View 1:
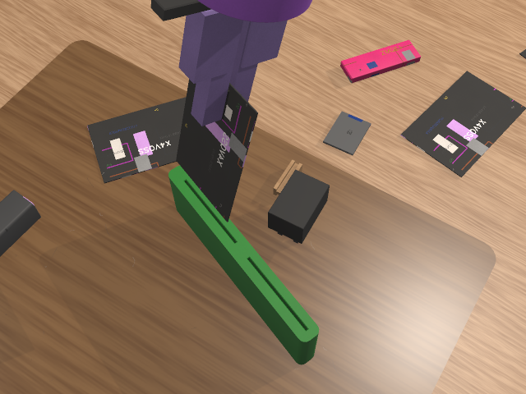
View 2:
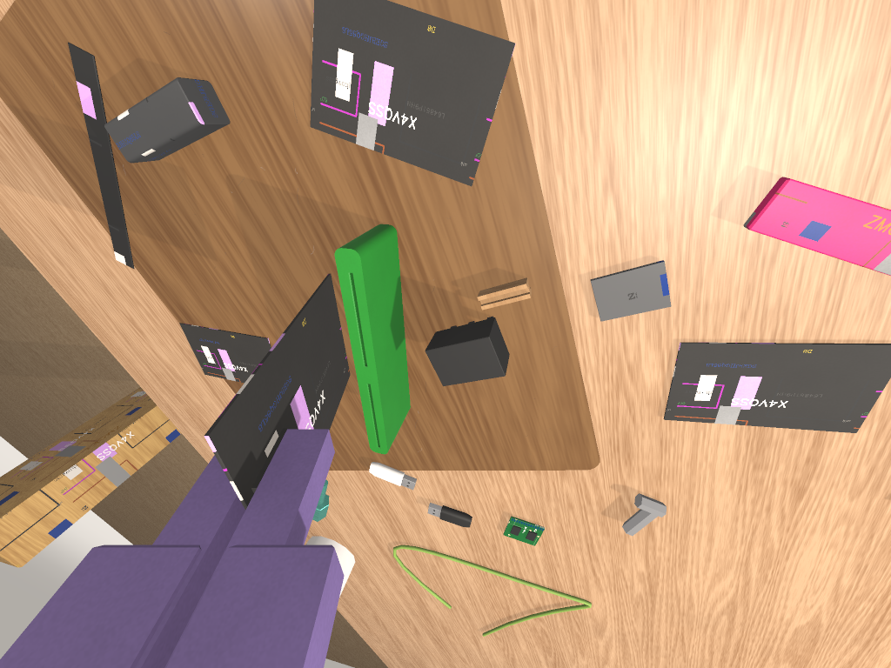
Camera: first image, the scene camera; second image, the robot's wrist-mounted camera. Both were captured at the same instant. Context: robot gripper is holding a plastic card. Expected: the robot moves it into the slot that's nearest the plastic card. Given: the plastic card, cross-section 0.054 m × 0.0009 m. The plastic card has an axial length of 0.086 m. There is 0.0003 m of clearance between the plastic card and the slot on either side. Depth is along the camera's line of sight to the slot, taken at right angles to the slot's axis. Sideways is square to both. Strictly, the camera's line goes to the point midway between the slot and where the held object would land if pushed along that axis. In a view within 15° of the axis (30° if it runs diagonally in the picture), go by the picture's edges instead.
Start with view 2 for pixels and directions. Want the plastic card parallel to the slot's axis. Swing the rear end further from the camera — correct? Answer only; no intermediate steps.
yes
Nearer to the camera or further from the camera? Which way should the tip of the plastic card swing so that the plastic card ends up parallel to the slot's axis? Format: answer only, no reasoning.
nearer
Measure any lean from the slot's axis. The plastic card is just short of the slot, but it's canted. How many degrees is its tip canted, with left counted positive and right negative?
+10.9°
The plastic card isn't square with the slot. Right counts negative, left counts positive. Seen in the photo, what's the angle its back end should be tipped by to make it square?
10.9°
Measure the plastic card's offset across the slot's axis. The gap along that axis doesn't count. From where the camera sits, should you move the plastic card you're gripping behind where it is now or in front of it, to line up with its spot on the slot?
Behind
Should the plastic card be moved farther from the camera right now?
Yes
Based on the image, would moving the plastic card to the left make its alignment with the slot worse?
Yes
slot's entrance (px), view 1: [209, 210]
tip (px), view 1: [201, 190]
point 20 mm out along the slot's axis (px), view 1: [207, 193]
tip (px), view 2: [340, 328]
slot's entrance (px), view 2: [358, 324]
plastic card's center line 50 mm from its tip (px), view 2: [301, 406]
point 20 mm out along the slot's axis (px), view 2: [338, 345]
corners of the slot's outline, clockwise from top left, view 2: [349, 274], [352, 275], [366, 365], [364, 365]
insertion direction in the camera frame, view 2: [0.27, -0.52, 0.81]
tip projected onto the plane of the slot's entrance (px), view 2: [356, 313]
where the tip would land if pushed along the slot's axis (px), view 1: [203, 203]
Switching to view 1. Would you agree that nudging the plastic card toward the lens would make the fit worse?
No
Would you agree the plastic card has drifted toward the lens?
No
